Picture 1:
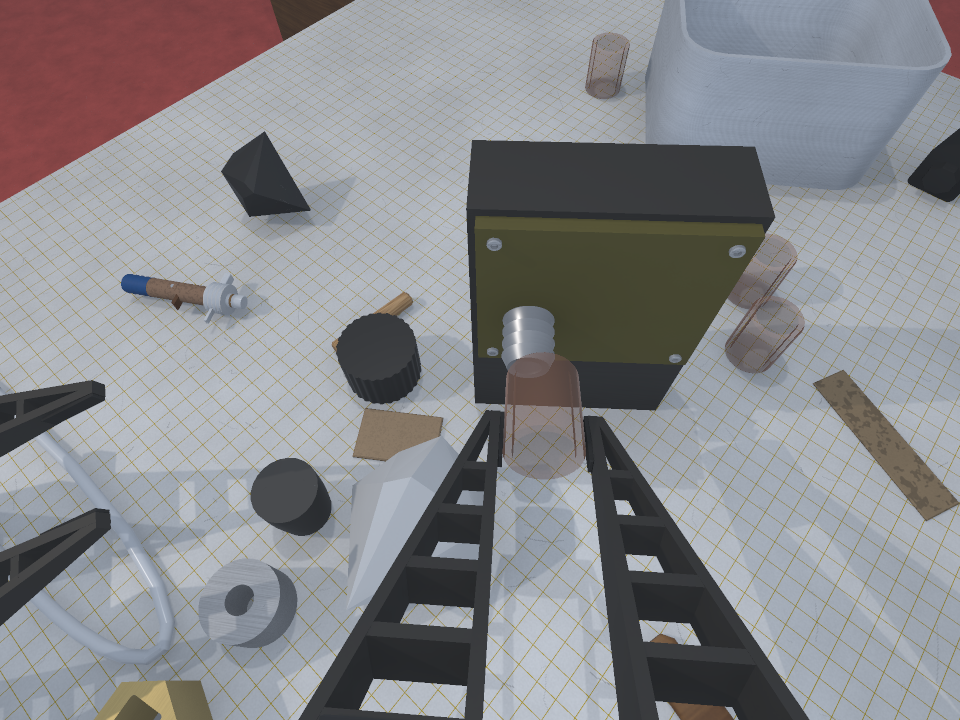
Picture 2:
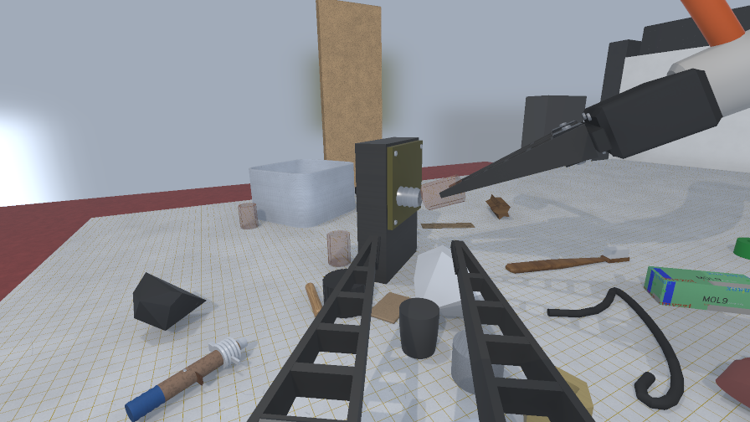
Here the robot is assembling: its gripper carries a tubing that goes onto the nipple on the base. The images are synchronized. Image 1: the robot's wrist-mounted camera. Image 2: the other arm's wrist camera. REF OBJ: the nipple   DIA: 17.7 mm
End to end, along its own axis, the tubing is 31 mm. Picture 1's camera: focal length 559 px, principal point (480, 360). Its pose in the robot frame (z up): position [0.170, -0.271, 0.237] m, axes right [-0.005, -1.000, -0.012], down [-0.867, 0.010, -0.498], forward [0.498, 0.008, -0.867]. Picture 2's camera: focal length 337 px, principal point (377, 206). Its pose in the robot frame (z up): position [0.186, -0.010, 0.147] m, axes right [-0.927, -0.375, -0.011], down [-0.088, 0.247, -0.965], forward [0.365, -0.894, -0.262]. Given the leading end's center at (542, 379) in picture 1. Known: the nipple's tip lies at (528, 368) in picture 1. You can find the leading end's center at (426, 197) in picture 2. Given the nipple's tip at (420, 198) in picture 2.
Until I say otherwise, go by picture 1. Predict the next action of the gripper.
Swing the tubing's tail end 20 degrees away from the viewer, pivoting on its leading end. Shift the tubing 5 mm to the left. Then guide it straight on.
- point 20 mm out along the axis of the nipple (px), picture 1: (527, 424)
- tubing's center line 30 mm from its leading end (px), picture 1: (543, 451)
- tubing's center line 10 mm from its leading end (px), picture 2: (437, 194)
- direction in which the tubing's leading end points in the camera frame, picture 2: [-0.84, 0.23, 0.49]
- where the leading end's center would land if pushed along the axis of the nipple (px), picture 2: (421, 196)
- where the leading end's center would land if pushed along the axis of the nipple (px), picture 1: (542, 368)

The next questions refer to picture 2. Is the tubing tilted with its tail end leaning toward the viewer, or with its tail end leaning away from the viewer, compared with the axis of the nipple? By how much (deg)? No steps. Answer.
toward, 6 degrees

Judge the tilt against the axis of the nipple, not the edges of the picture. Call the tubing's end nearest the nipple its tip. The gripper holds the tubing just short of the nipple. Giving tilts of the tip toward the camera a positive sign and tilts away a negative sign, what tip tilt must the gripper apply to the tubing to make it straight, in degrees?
+6°

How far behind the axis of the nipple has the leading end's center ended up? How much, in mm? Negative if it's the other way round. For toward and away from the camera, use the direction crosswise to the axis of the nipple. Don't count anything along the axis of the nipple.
4

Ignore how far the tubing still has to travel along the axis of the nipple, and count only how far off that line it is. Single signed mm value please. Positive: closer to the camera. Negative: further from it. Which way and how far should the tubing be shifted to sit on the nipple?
4
